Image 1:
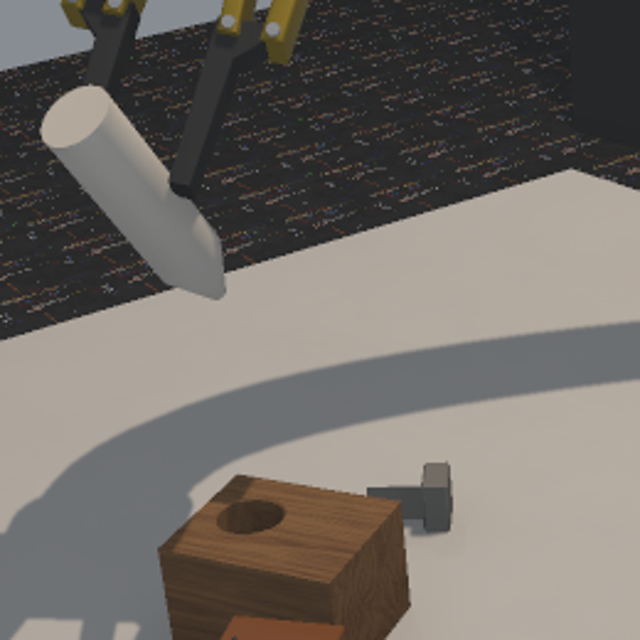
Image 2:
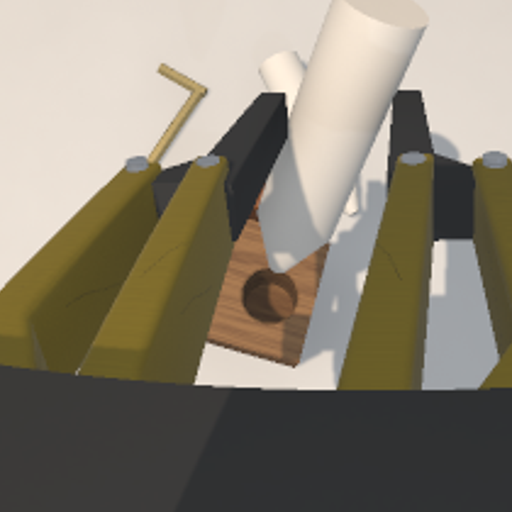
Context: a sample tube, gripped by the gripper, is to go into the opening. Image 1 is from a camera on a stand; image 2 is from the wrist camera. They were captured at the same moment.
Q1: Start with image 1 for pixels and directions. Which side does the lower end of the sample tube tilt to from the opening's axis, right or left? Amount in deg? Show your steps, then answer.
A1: Lower end at (218, 292)
50 mm back along its center line: (148, 206)
If it were straight, that would be at (199, 155)
The difference has a component of 56.9 px left
At about 3.03 px/mm, that's 56.9 / 3.03 = 18.8 mm
Its top leans asin(18.8 / 50) = 22° that way, so its lower end points right
So: right, 22°
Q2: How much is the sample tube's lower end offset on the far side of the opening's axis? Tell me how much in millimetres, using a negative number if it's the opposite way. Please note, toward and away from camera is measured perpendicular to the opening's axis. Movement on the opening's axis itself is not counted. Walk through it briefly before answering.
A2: Lower end at (218, 292), opening at (249, 515)
Gap along the axis ≈ 86.9 mm
Pushed straight in, it lands at (248, 510)
Its miss has a component of 5.1 px away from the camera
Scale that way ≈ 1.34 px/mm
Offset = 5.1 / 1.34 = 3.8 mm
So: 3.8
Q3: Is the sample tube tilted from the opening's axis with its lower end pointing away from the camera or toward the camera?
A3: away
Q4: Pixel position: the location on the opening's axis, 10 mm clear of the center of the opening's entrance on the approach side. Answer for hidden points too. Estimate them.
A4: (246, 491)
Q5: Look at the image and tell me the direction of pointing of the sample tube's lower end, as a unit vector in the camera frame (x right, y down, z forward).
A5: [0.47, 0.54, 0.70]
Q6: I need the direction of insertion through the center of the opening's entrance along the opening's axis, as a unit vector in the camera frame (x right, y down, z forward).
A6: [0.13, 0.91, 0.39]
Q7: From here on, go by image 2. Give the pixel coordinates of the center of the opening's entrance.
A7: (269, 295)
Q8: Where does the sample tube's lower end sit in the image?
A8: (278, 266)
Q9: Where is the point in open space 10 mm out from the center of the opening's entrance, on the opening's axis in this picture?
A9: (270, 292)
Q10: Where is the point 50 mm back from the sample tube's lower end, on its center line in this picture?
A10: (324, 147)
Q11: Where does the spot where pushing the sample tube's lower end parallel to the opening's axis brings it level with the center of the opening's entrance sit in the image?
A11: (273, 303)
